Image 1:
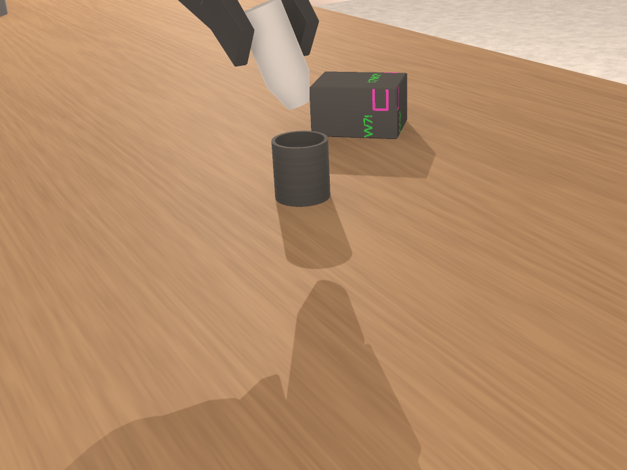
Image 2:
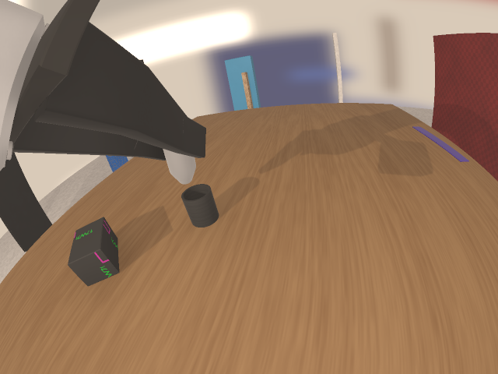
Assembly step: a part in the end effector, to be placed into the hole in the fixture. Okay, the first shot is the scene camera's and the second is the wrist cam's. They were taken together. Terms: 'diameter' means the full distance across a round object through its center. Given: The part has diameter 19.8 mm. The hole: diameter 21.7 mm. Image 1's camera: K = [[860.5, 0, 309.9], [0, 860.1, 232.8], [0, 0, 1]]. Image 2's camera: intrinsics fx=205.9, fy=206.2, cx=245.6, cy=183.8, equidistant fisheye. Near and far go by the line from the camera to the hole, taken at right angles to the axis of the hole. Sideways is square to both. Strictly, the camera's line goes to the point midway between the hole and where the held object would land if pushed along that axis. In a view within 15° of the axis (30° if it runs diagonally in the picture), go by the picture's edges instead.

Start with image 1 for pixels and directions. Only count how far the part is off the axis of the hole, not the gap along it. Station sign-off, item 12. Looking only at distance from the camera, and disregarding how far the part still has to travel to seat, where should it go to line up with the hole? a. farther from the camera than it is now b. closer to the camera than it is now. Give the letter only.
b

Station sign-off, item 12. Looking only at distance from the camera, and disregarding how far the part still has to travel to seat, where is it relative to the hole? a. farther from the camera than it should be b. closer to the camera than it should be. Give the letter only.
a

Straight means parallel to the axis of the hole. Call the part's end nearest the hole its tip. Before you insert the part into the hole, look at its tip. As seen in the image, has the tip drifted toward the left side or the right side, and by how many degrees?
The right side, 19.3 degrees

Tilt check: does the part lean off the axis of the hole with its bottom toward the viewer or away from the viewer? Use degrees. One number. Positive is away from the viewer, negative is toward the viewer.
-4.7

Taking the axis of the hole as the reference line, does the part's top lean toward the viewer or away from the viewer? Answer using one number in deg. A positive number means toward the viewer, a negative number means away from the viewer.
-4.7

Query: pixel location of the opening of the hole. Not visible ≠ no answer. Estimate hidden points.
x=299, y=139

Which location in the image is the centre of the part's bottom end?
x=298, y=104

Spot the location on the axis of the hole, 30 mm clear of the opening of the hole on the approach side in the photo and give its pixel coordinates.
x=295, y=71

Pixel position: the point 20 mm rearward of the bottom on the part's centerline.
x=280, y=61

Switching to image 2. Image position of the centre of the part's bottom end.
x=185, y=179

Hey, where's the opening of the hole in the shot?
x=195, y=192

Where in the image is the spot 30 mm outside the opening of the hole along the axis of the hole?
x=184, y=158

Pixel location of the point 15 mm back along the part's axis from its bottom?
x=181, y=164

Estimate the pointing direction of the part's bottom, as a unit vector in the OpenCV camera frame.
[-0.03, 0.68, 0.73]

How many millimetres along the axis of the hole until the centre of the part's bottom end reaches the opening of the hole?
14.3 mm

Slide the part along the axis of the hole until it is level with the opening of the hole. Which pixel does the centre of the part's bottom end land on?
x=191, y=194

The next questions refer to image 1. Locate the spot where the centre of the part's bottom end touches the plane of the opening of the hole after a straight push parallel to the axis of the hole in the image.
x=300, y=136
